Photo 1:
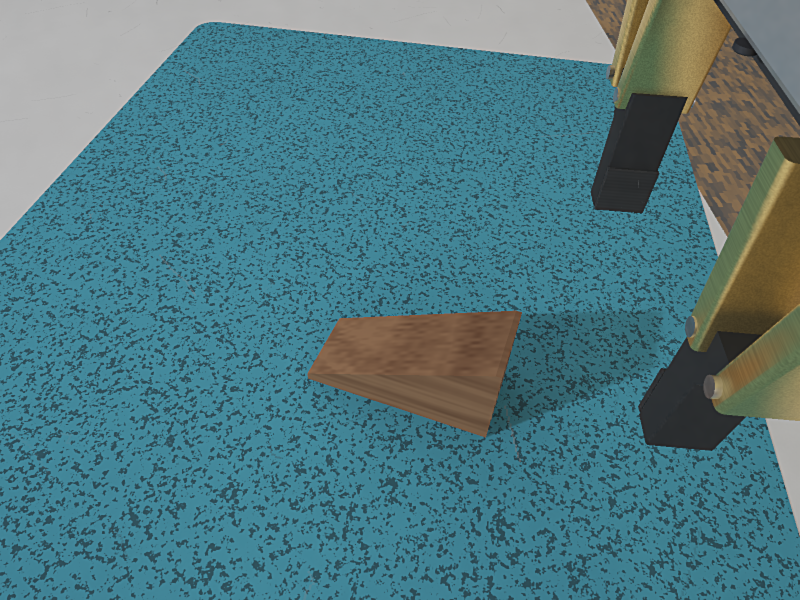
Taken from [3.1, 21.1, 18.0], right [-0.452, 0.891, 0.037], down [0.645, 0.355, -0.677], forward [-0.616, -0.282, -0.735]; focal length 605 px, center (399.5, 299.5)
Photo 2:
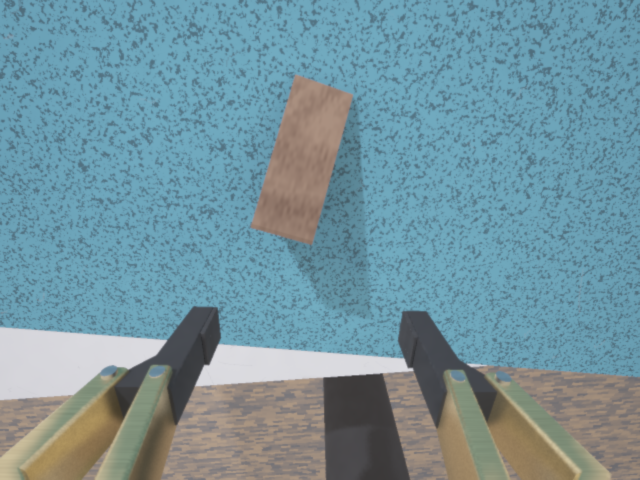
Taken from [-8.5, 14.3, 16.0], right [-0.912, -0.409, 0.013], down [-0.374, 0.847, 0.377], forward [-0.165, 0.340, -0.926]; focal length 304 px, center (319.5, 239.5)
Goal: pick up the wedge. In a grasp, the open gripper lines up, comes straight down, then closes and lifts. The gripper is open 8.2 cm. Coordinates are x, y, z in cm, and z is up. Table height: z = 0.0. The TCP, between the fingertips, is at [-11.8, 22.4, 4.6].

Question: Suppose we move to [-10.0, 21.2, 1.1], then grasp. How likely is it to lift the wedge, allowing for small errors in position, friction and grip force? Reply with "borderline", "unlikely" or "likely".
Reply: unlikely

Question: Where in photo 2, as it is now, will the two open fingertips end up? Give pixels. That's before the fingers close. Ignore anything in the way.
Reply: [213, 253] and [365, 257]

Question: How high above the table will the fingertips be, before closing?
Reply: 1.1 cm

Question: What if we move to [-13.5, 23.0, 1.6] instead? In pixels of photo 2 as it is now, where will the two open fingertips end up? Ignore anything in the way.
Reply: [261, 306] and [407, 309]

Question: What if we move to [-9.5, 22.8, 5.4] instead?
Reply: [158, 323] and [352, 327]

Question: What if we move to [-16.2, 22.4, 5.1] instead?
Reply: [308, 359] and [483, 362]

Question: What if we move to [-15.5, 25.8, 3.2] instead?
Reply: [273, 374] and [420, 376]

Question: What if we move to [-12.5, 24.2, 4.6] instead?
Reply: [221, 355] and [392, 358]
